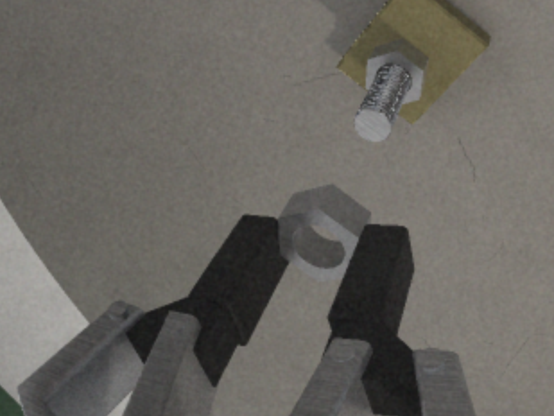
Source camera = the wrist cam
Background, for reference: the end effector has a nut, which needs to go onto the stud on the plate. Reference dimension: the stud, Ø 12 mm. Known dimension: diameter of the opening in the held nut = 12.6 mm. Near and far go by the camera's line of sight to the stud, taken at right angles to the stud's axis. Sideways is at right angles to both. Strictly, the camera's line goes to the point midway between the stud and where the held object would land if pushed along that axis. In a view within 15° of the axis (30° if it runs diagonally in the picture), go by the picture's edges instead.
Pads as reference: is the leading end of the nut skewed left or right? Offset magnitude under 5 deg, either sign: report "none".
none
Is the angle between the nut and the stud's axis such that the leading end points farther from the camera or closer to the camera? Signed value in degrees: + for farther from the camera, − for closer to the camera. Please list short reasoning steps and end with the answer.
Leading end at x=331, y=220
10 mm back along its center line: x=318, y=246
If it were straight, that would be at x=319, y=250
The difference has a component of 2.4 px closer to the camera
At about 2.79 px/mm, that's 2.4 / 2.79 = 0.9 mm
Its rear end leans asin(0.9 / 10) = 5° that way, so its leading end points farther from the camera
Final answer: 5
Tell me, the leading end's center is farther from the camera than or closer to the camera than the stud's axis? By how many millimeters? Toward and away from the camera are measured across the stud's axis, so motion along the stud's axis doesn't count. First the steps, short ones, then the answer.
Leading end at x=331, y=220, stud at x=372, y=126
Gap along the axis ≈ 41.4 mm
Pushed straight on, it lands at x=373, y=125
Its miss has a component of 1.8 px closer to the camera
Scale that way ≈ 2.71 px/mm
Offset = 1.8 / 2.71 = 0.7 mm
Final answer: closer, 0.7 mm
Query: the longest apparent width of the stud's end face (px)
39 px
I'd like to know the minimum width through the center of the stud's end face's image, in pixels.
31 px
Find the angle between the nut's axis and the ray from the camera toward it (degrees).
42 deg
